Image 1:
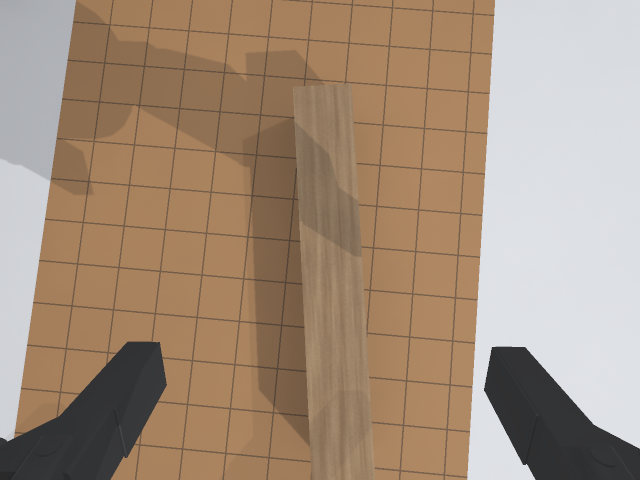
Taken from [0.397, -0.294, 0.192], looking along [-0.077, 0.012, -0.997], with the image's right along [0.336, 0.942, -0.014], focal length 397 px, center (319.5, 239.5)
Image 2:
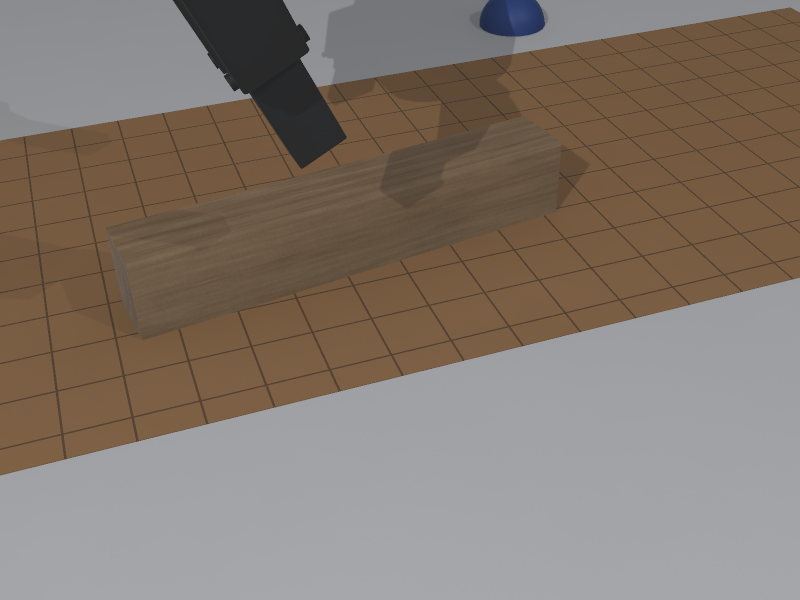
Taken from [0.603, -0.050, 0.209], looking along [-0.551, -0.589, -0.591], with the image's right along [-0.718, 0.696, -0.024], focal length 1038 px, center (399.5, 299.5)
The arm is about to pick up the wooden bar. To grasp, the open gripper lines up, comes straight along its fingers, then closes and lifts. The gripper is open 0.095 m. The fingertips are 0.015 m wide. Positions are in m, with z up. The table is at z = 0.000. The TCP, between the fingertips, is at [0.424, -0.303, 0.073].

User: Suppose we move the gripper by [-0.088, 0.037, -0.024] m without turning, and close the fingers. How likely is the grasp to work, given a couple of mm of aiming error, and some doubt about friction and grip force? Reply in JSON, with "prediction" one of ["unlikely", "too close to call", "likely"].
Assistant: {"prediction": "unlikely"}

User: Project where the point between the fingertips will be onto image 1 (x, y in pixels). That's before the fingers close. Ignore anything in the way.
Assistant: [340, 89]
